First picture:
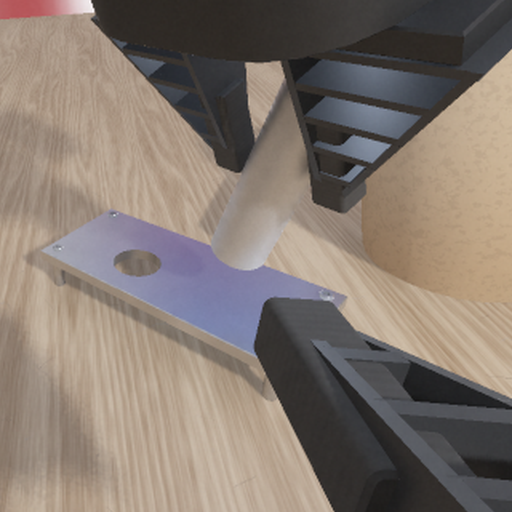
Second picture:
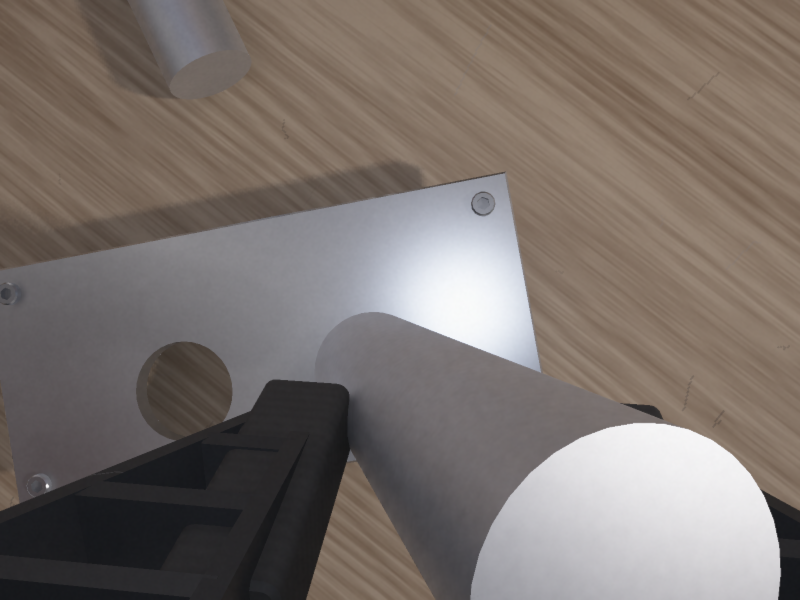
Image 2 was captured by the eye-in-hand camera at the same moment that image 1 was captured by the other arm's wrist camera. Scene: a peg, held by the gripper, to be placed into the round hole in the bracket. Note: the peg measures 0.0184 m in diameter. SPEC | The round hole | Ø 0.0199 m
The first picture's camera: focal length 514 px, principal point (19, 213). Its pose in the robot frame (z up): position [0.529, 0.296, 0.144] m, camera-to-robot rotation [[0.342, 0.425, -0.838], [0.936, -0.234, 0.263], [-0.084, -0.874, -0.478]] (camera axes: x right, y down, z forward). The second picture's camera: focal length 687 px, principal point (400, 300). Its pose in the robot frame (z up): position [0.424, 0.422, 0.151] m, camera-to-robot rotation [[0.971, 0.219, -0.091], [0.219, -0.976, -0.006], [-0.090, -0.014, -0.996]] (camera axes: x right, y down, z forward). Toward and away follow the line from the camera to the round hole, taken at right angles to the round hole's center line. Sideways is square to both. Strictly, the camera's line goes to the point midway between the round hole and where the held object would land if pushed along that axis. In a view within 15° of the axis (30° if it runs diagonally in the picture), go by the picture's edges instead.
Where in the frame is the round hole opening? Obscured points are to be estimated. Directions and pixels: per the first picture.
(136, 262)

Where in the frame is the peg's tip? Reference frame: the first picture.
(238, 248)

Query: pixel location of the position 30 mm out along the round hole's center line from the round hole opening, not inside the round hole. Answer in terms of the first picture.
(138, 199)

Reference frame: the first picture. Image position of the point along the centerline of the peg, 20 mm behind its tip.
(259, 208)

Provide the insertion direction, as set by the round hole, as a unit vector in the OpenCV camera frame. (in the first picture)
[0.08, 0.87, 0.48]

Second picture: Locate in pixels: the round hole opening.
(183, 391)

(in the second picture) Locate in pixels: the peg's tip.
(372, 369)

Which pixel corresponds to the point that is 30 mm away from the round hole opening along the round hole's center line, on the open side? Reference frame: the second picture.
(106, 414)

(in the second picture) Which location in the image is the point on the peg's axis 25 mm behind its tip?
(410, 402)

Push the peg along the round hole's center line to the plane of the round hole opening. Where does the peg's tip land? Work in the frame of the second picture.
(389, 358)

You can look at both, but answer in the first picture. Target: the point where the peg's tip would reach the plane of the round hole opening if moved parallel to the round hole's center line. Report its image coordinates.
(230, 304)

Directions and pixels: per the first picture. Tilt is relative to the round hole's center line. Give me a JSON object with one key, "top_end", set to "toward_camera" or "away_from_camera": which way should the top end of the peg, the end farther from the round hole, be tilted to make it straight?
{"top_end": "away_from_camera"}

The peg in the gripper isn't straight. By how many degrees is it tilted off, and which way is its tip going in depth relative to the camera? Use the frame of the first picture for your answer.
15°, tip away from the camera

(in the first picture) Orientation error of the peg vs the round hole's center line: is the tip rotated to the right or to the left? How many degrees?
11 degrees left

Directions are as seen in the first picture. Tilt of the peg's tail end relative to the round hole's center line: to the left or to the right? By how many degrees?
11 degrees right

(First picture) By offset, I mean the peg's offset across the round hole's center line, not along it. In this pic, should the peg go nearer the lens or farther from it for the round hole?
Farther

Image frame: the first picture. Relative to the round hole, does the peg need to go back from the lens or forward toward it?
Back from the lens, 20.8 mm.

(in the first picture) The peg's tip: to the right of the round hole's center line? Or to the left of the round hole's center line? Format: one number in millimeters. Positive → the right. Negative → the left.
36.0

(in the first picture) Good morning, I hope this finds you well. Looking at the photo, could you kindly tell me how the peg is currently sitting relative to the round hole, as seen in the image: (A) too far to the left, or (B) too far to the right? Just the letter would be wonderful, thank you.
B
